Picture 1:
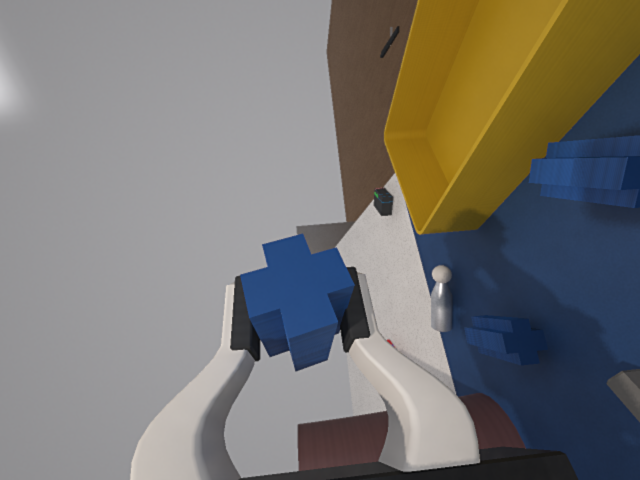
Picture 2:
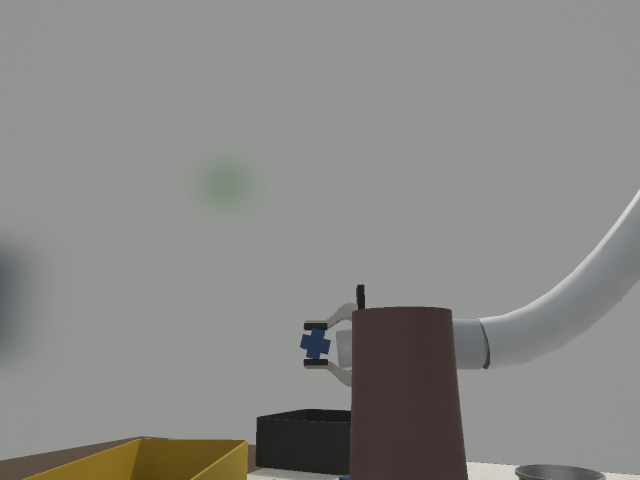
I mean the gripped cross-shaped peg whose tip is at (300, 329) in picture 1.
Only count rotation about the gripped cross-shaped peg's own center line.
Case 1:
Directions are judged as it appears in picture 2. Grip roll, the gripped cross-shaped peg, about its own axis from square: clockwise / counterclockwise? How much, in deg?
13° clockwise

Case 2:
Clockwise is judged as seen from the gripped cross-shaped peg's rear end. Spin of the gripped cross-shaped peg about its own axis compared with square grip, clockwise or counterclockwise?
Counterclockwise

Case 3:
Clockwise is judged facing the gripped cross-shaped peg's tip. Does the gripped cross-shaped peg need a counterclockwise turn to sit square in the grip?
Yes

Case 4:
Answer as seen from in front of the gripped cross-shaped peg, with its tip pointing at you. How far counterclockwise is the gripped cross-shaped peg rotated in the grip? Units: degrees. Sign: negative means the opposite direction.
-13
